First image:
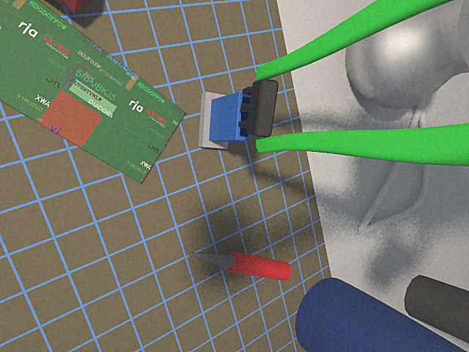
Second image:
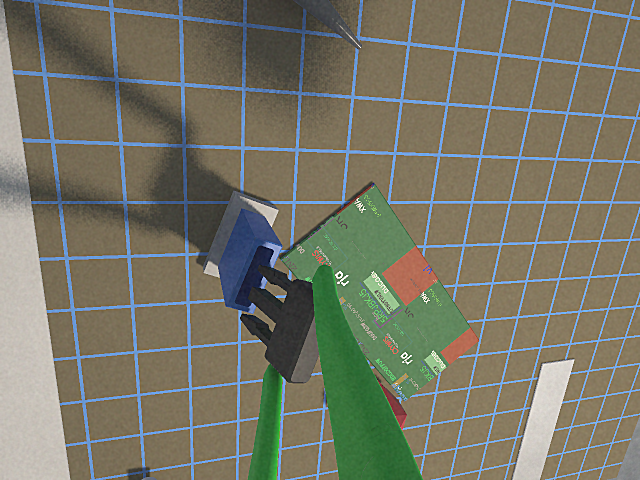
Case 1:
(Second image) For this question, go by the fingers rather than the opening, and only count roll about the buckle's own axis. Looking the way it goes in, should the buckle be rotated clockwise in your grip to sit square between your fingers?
No
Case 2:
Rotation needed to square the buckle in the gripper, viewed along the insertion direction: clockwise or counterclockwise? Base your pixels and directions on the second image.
Counterclockwise
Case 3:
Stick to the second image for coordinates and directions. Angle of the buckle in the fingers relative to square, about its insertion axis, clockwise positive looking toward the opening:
+4°
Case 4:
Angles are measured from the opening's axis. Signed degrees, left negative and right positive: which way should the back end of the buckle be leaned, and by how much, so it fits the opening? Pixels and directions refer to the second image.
-17°
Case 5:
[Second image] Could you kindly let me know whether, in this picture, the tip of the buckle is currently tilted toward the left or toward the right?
The tip is tilted toward the left.
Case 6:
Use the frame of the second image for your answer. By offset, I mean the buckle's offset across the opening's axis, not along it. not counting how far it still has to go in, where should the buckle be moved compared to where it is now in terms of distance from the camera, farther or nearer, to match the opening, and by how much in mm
nearer, 5 mm
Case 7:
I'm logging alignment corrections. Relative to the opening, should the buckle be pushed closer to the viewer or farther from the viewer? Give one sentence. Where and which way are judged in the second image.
It should be pushed closer to the viewer.
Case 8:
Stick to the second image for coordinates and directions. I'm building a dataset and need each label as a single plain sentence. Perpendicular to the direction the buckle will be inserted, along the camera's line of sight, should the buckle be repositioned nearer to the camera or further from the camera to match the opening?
It should be repositioned nearer to the camera.
